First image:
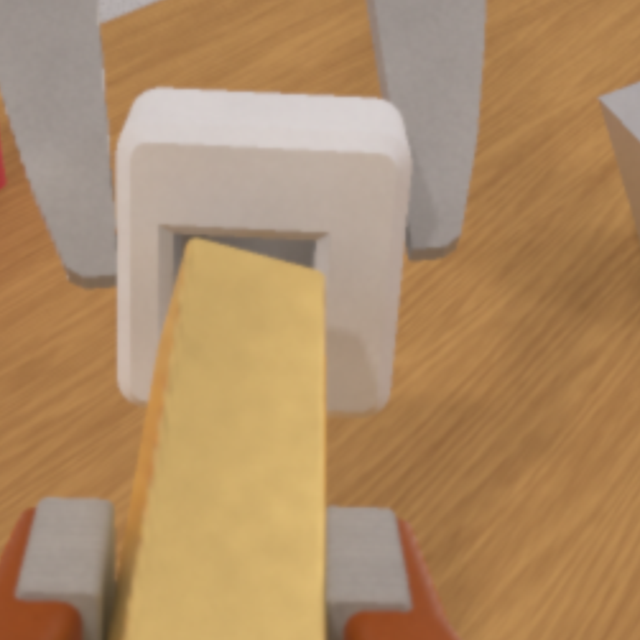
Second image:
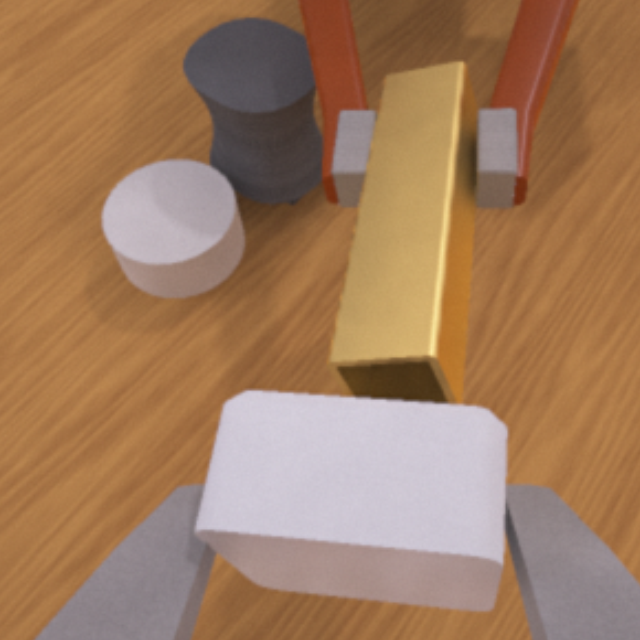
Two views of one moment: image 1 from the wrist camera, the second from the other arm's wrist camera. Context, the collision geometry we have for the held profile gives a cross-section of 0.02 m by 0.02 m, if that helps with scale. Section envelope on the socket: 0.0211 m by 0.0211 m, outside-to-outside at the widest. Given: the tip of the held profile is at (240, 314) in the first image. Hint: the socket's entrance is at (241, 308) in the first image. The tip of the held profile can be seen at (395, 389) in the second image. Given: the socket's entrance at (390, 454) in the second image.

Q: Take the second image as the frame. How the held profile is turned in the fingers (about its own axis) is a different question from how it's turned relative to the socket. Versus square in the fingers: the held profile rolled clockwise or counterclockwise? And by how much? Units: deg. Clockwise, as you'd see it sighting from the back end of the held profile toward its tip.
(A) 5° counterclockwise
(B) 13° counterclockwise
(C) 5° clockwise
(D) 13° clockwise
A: D

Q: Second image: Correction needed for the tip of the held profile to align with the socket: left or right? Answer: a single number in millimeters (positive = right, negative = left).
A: 0

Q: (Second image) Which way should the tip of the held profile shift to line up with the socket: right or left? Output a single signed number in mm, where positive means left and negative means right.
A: 0

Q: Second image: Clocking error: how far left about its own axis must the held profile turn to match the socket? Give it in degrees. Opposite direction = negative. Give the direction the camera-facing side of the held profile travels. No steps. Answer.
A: -14

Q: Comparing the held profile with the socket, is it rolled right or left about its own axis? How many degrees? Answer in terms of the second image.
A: Left, 14°

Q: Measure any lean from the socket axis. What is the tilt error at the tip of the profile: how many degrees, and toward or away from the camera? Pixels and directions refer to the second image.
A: 7° toward the camera

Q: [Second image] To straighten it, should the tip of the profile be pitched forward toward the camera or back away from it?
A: The tip should be pitched back away from the camera.

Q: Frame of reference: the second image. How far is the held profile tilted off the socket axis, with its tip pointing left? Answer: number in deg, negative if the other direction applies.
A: 1

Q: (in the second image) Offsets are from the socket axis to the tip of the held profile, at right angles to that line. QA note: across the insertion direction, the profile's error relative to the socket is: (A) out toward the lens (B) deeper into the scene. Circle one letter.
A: A

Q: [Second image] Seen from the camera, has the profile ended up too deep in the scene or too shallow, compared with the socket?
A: Too shallow
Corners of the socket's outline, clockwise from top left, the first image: (172, 238), (316, 245), (307, 375), (170, 369)
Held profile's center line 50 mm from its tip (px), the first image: (219, 536)
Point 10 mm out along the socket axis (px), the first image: (239, 335)
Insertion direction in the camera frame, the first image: [0.03, -0.48, 0.88]
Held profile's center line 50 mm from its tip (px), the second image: (421, 192)
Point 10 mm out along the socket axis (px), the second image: (396, 401)
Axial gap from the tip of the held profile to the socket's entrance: 11 mm
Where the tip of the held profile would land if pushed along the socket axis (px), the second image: (389, 447)
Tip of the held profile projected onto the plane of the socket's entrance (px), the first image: (242, 286)

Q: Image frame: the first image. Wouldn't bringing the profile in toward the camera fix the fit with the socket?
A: No

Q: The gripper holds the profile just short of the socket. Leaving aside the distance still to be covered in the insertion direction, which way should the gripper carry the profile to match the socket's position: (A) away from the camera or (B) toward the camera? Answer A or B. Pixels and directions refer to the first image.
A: A
